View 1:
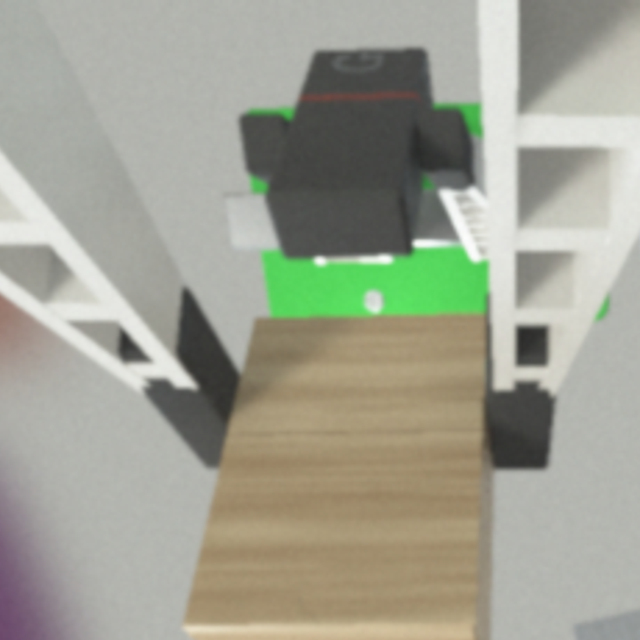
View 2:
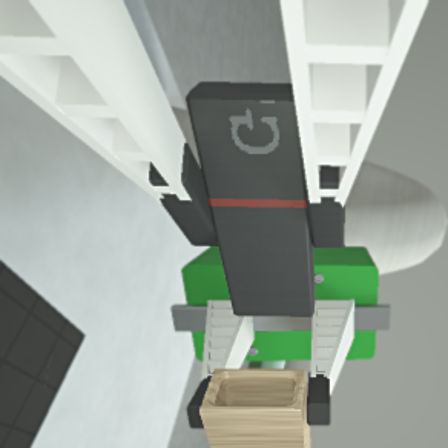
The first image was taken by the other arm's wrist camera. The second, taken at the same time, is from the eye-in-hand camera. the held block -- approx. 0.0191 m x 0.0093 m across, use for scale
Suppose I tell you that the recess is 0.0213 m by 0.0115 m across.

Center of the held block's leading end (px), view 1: [340, 229]
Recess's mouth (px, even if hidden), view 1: [385, 371]
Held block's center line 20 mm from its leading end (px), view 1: [357, 155]
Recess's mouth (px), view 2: [255, 387]
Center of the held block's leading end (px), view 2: [276, 307]
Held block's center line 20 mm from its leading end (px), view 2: [265, 229]
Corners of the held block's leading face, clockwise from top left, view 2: [243, 297], [312, 298], [310, 316], [237, 316]
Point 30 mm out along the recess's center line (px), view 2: [238, 292]
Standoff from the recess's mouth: 24.6 mm
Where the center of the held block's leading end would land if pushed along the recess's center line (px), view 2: [284, 381]
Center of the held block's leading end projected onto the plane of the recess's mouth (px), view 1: [318, 356]
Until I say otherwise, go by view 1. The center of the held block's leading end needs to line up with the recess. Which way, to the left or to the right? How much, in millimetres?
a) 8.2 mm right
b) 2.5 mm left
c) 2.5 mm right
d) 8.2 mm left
a
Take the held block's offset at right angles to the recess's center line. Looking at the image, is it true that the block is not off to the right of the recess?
Yes
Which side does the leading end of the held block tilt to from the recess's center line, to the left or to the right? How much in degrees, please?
2 degrees left
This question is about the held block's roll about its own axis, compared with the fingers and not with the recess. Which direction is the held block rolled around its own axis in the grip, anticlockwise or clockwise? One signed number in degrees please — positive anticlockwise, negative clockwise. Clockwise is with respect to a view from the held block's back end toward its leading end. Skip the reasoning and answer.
0
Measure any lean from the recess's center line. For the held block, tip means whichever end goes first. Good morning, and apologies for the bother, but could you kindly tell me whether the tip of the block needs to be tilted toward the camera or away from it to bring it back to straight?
Away
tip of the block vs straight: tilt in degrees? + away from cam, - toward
-4°
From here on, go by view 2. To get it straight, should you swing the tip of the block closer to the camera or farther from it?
closer
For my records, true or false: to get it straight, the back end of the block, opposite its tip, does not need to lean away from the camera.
False
